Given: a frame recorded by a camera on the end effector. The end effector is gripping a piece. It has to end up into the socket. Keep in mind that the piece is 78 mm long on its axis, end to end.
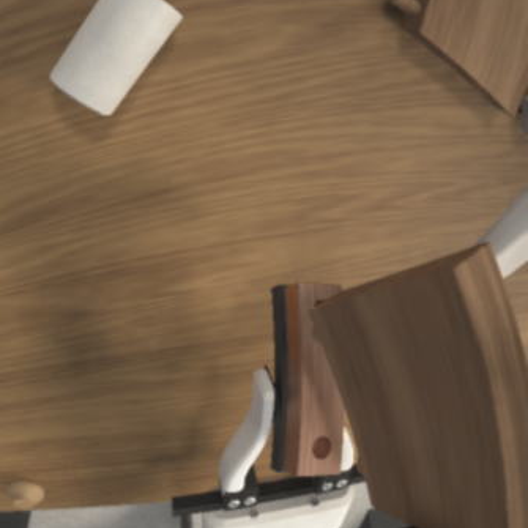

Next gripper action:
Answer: Twist the piece 25° clockwise, as seen from its tail end. Move the piece 6.1 mm toward the top of the picture and 3.4 mm nearer to the camera. Then push it straight in.
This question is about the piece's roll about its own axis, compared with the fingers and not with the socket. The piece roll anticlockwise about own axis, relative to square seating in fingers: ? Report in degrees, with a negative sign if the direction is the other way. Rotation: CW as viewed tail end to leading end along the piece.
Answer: 25
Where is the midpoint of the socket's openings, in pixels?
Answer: [324, 379]
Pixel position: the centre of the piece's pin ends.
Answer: [345, 399]
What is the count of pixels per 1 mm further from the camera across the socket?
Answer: 2.2
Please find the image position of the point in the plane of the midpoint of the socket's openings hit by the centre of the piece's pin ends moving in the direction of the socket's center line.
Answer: [331, 397]
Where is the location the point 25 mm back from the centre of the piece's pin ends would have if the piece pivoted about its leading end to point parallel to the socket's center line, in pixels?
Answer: [386, 403]
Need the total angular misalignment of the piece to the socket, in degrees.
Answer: 0
